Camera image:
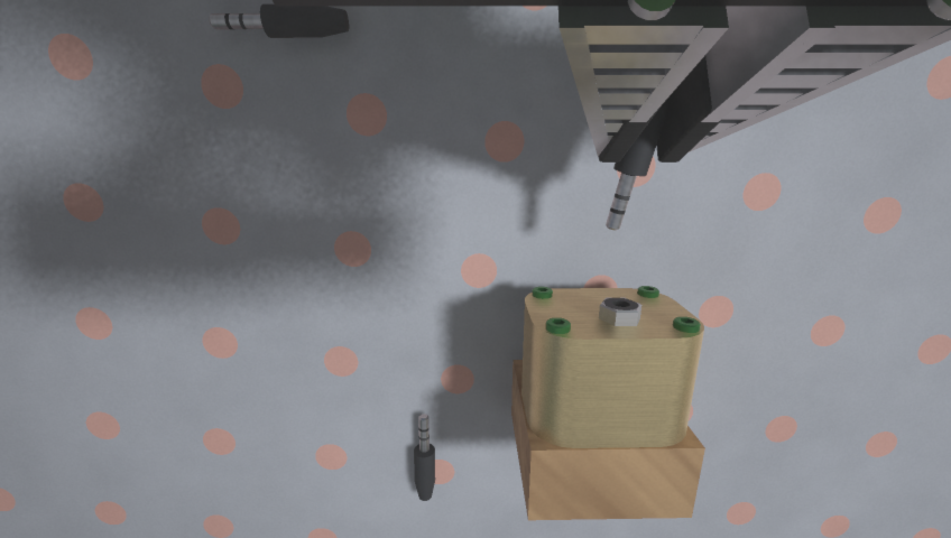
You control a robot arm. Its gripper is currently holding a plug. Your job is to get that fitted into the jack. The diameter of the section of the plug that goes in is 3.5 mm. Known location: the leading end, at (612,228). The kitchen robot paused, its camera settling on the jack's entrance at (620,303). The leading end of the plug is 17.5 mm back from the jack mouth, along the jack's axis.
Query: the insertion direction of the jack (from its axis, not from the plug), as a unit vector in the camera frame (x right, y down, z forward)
[0.00, 0.95, 0.30]
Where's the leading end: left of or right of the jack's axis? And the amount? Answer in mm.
3.8 mm left
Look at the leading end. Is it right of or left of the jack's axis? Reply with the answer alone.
Left
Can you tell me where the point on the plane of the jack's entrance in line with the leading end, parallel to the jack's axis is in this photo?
(605,295)
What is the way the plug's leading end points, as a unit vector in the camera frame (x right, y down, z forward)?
[-0.15, 0.89, 0.44]
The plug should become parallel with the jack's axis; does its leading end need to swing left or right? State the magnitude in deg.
11° right
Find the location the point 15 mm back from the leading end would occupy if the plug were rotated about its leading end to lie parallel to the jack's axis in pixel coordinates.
(618,165)
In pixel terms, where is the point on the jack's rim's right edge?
(630,304)
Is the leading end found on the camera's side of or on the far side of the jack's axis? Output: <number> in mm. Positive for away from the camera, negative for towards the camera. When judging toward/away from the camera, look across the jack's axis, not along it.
4.8
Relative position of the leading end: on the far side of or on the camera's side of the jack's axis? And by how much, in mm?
4.8 mm to the far side
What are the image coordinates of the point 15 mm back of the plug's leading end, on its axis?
(631,167)
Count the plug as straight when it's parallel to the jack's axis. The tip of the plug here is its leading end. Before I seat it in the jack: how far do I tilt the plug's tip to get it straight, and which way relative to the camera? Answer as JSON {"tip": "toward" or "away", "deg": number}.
{"tip": "toward", "deg": 6}
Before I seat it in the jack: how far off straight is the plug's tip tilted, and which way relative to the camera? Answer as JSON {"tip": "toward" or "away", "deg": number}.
{"tip": "away", "deg": 6}
